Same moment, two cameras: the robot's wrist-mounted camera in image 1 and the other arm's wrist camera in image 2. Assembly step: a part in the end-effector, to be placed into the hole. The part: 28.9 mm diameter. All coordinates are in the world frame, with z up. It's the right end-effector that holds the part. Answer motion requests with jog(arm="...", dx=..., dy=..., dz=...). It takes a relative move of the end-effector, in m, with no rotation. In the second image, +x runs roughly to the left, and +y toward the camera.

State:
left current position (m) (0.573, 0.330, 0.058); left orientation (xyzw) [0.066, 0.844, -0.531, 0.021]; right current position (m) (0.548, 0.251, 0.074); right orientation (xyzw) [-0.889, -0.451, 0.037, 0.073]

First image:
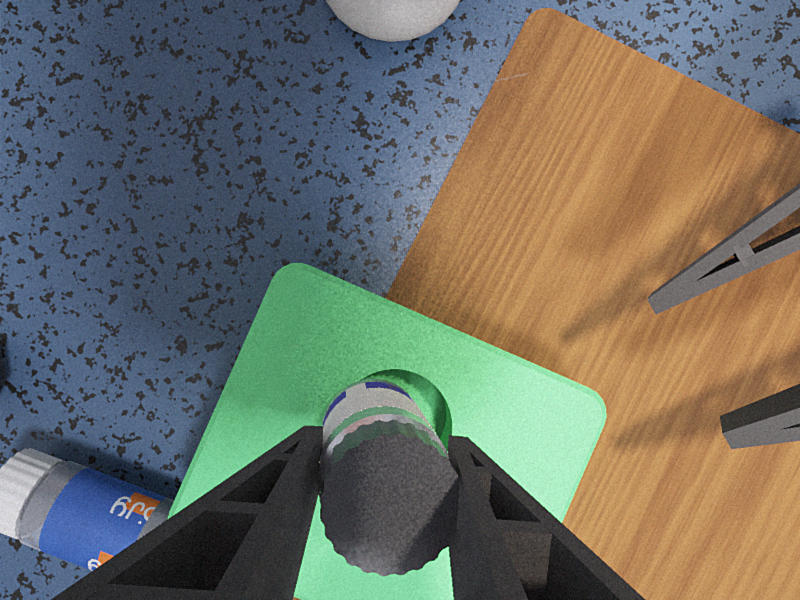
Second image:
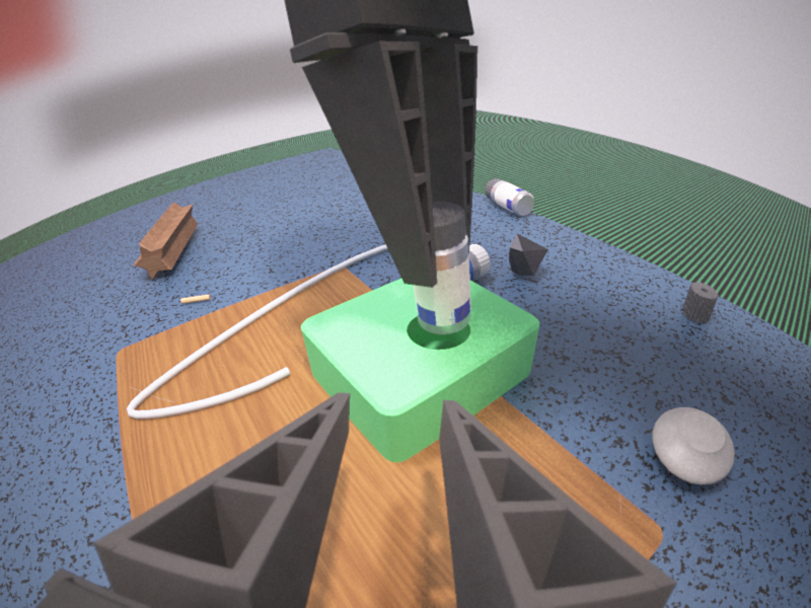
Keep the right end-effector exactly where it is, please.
jog(arm="right", dx=0.000, dy=0.000, dz=0.000)

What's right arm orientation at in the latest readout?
[-0.889, -0.451, 0.037, 0.073]
